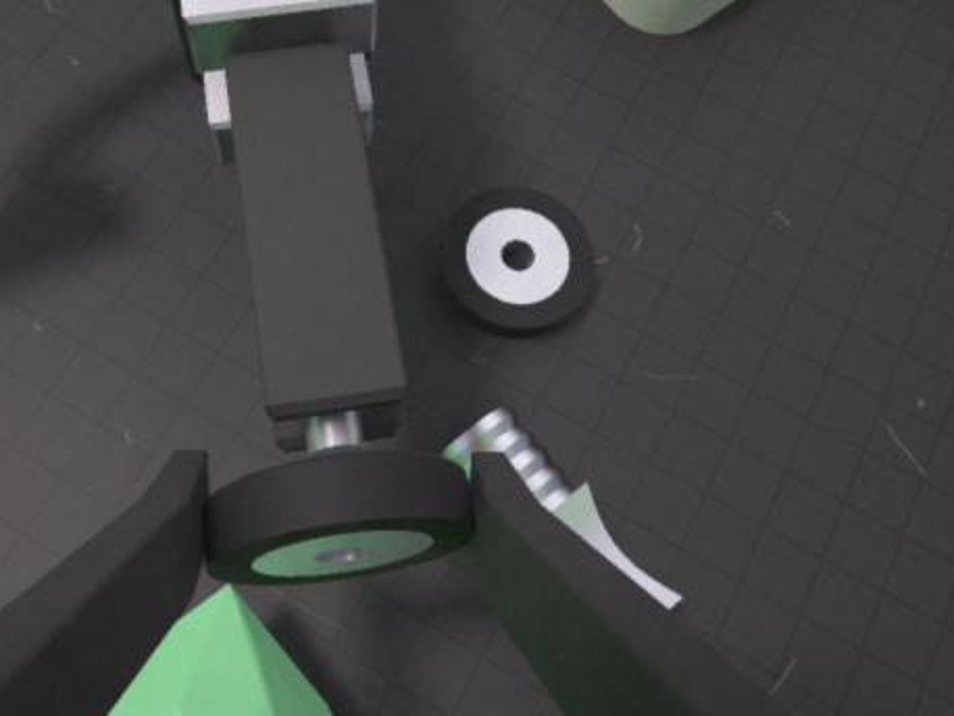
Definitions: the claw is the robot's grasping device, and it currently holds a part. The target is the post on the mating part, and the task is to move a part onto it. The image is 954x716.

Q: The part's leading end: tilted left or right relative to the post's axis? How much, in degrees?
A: 0°

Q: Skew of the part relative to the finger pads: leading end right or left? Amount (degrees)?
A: 8° left

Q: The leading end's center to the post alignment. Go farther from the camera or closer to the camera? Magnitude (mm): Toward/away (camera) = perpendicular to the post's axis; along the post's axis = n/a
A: 1 mm closer

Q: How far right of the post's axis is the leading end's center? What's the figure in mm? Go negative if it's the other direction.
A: -1

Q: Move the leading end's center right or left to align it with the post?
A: right

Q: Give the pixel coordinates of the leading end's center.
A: (334, 491)

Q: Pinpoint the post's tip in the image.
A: (336, 453)

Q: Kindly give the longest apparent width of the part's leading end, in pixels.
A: 267

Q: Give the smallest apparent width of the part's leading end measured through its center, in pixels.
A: 70

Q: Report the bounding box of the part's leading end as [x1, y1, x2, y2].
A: [201, 448, 465, 527]

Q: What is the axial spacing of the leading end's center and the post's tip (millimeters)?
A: 6

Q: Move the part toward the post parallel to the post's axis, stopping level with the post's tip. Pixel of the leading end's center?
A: (329, 456)
